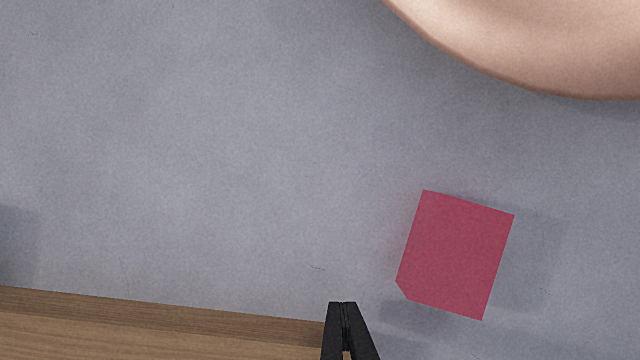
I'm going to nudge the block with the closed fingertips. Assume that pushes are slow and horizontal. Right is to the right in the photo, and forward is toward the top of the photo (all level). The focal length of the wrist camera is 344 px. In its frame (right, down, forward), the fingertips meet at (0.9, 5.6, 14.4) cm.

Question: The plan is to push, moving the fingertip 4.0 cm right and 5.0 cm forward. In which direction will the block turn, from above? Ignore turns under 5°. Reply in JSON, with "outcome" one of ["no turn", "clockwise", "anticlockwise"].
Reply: {"outcome": "clockwise"}
